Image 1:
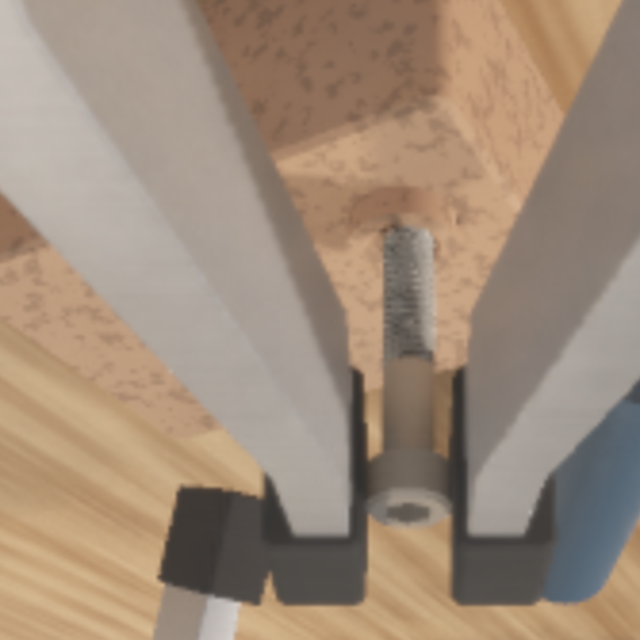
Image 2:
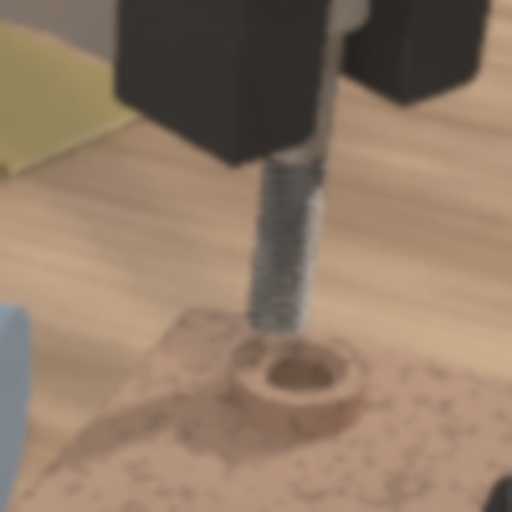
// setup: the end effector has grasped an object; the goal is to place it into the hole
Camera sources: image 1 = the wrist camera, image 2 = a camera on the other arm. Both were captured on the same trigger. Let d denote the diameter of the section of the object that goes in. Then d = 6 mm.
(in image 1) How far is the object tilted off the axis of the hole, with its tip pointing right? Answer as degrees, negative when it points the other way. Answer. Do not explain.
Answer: 0.1
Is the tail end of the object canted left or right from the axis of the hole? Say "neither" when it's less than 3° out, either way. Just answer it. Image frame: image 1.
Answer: neither
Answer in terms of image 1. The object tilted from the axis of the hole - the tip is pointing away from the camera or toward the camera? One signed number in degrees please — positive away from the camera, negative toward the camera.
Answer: 0.0
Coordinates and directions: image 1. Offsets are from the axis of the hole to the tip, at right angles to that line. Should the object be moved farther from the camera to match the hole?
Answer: Yes
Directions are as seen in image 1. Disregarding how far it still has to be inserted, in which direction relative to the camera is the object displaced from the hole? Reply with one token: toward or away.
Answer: toward
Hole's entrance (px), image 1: (402, 248)
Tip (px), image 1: (408, 240)
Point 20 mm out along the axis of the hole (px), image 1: (401, 394)
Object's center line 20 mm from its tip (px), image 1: (408, 390)
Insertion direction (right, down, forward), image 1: [0.00, -0.94, 0.35]
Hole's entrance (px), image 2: (299, 366)
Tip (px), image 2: (277, 323)
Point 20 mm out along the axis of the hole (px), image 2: (324, 165)
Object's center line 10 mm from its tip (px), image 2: (288, 225)
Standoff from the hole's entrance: 0.21 cm
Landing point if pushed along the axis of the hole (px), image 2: (274, 343)
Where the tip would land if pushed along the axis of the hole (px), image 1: (408, 224)
